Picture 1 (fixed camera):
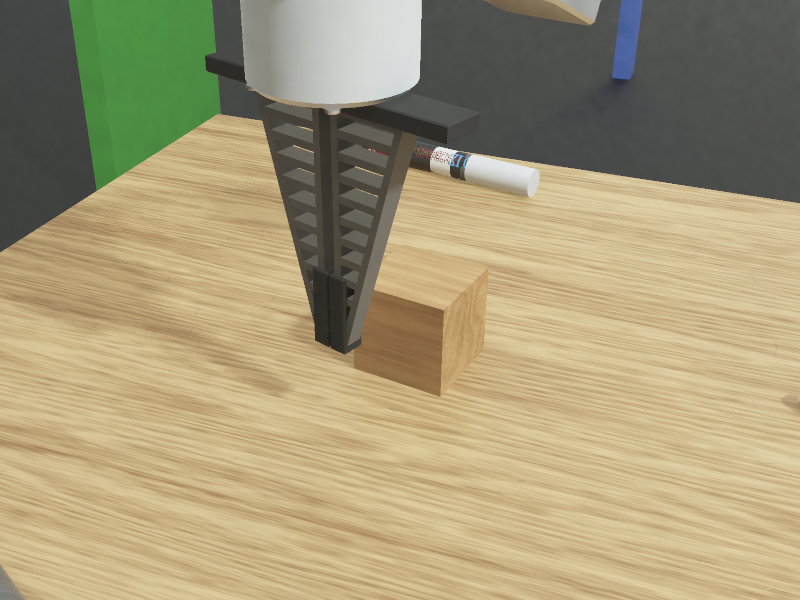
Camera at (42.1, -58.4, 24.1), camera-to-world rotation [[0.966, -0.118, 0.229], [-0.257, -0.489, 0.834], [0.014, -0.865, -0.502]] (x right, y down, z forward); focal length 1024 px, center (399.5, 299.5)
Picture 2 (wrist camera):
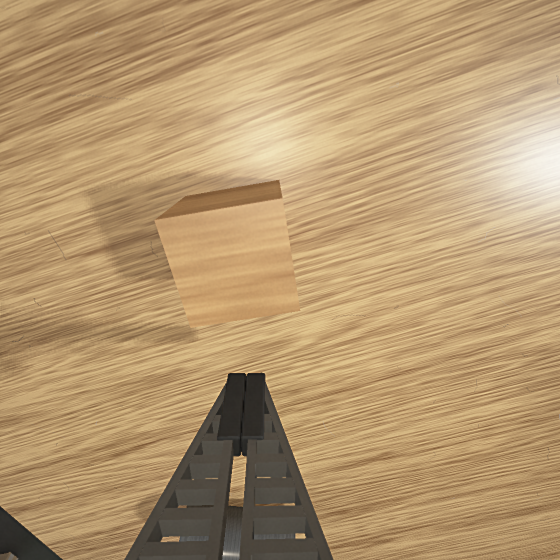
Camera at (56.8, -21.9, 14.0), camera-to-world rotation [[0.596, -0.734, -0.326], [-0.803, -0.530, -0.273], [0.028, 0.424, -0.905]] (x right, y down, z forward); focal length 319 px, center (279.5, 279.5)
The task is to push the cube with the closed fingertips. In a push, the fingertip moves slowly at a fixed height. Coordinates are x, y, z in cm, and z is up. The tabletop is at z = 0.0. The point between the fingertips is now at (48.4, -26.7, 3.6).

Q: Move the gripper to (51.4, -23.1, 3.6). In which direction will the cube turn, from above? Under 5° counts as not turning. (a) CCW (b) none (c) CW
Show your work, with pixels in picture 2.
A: The push goes from (246, 381) to (209, 283).
In picture 2, it goes mostly up.
The center of mass is at (238, 248). Projected to the push's height, it's at (234, 263).
The push's line passes left of the center of mass.
Pushing up, left of the center of mass, turns it clockwise.
Answer: c
